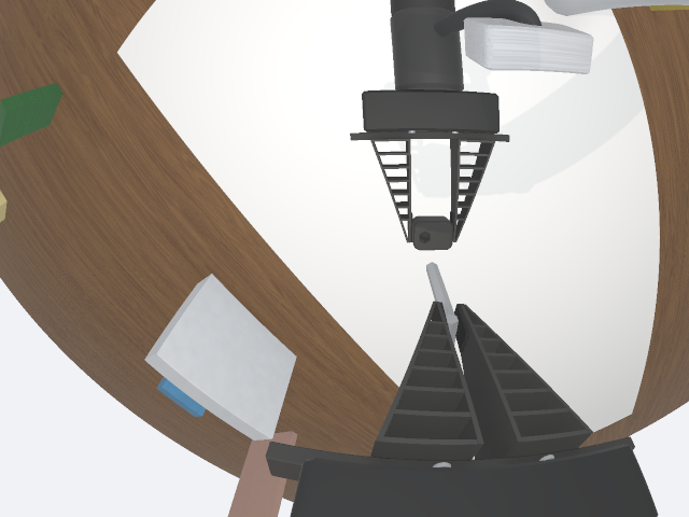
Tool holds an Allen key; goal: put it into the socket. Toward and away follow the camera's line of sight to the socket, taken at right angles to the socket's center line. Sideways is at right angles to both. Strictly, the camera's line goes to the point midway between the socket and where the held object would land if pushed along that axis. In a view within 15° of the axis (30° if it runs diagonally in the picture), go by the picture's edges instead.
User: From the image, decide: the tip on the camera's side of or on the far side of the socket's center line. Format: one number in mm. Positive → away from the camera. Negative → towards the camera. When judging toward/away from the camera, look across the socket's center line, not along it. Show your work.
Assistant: Tip at (431, 267), socket at (424, 237)
Gap along the axis ≈ 59.9 mm
Pushed straight in, it lands at (421, 241)
Its miss has a component of 2.4 px away from the camera
Scale that way ≈ 1.17 px/mm
Offset = 2.4 / 1.17 = 2.1 mm
Final answer: 2.1
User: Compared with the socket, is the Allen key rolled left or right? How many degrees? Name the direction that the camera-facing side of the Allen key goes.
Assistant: left, 1 degree
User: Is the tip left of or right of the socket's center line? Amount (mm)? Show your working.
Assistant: Tip at (431, 267), socket at (424, 237)
Gap along the axis ≈ 59.9 mm
Pushed straight in, it lands at (421, 241)
Its miss has a component of 4.8 px left
Scale that way ≈ 1.21 px/mm
Offset = 4.8 / 1.21 = 4.0 mm
Final answer: left, 4.0 mm
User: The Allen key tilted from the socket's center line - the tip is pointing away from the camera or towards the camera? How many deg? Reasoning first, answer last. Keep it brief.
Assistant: Tip at (431, 267)
50 mm back along its center line: (446, 315)
If it were straight, that would be at (444, 302)
The difference has a component of 13.2 px away from the camera
At about 1.71 px/mm, that's 13.2 / 1.71 = 7.7 mm
Its back end leans asin(7.7 / 50) = 9° that way, so its tip points towards the camera
Final answer: towards, 9 degrees
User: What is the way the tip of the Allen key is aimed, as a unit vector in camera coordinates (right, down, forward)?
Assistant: [0.08, -0.46, 0.88]
